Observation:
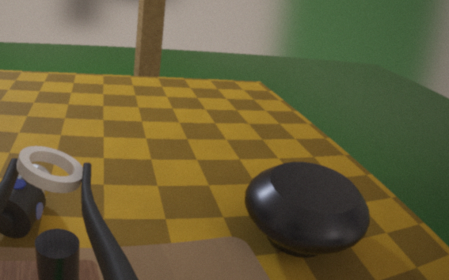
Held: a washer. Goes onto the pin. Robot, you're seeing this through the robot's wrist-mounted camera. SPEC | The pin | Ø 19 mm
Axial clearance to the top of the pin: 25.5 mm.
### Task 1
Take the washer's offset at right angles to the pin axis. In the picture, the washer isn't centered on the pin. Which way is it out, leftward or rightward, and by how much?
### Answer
Leftward, 2.5 mm
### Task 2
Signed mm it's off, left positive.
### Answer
2.5 mm
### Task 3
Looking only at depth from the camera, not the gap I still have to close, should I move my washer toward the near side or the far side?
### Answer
Toward the near side.
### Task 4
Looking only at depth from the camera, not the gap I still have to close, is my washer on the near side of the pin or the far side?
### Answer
It's on the far side.
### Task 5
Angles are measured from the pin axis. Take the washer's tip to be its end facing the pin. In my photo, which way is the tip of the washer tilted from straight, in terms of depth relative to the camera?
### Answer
Toward the camera
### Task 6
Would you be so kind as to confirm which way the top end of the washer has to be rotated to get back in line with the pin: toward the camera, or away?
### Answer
Toward
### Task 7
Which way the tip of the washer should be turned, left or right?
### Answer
It should be turned to the right.
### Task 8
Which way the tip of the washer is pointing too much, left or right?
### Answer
It points too much to the left.
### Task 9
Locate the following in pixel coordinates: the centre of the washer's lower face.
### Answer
[48, 173]
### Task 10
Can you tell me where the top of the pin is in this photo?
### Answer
[57, 242]
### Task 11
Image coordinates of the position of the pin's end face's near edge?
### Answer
[58, 258]
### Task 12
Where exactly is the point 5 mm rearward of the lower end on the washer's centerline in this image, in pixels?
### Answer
[51, 163]
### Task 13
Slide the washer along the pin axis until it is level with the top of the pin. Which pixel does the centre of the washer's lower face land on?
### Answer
[50, 220]
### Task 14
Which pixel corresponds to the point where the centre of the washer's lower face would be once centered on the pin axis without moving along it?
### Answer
[55, 195]
